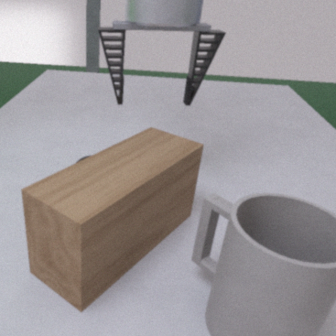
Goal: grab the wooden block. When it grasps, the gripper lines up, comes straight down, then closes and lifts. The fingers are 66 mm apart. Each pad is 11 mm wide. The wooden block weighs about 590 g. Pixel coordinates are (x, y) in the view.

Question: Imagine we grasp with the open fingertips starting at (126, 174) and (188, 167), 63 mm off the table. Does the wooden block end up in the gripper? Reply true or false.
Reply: false
